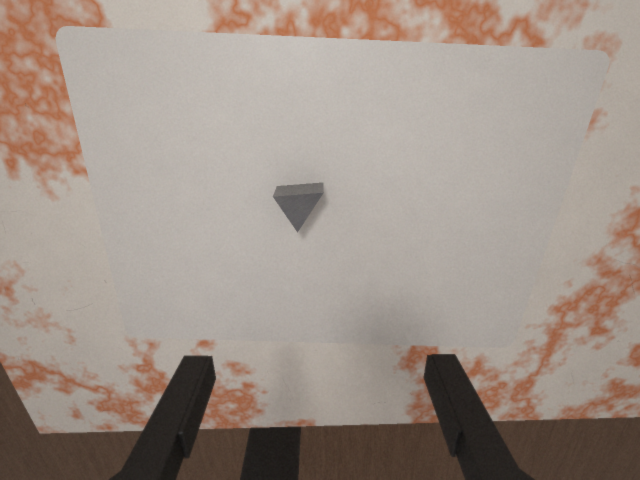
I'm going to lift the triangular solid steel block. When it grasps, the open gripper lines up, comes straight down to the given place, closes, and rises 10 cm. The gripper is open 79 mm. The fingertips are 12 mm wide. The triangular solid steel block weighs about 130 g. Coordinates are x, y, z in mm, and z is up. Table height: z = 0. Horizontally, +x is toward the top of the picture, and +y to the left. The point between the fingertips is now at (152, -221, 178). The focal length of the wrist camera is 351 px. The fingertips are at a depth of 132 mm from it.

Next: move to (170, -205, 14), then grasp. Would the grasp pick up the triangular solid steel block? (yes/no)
yes

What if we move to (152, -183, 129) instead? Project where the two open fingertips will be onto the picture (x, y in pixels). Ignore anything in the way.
(165, 293) and (322, 293)

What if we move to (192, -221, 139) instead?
(227, 229) and (411, 228)
